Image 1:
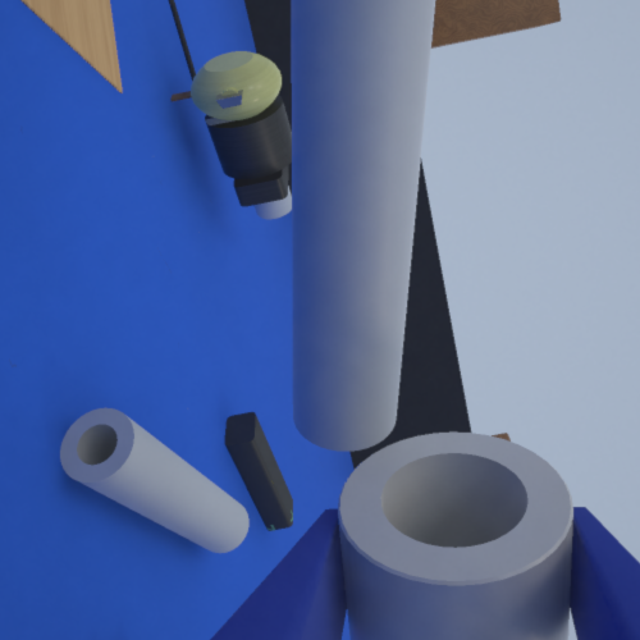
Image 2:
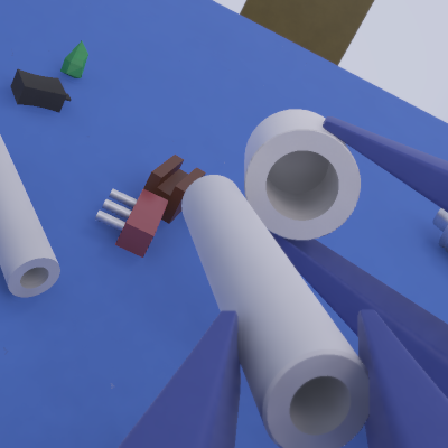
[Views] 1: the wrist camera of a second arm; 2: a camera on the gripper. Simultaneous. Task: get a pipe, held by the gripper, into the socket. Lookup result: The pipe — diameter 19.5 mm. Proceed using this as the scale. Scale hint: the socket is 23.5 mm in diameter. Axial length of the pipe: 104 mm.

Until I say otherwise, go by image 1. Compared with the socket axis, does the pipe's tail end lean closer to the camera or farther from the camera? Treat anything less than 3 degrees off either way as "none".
Closer

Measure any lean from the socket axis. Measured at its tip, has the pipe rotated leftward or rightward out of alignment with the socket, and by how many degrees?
Leftward, 7°

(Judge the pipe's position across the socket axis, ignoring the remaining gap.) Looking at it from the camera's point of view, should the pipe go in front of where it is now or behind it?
front

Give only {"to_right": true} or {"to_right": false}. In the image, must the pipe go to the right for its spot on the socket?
{"to_right": true}

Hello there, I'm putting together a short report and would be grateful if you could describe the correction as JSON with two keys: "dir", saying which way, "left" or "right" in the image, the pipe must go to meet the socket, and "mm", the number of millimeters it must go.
{"dir": "right", "mm": 18}
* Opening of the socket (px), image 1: [453, 495]
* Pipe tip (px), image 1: [344, 413]
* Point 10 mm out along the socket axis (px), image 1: [452, 443]
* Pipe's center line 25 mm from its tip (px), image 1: [349, 304]
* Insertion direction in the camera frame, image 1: [0.05, 0.93, 0.35]
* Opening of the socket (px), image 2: [302, 185]
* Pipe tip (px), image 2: [212, 204]
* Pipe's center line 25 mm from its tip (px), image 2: [227, 232]
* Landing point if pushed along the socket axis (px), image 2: [212, 201]
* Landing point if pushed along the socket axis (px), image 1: [345, 424]
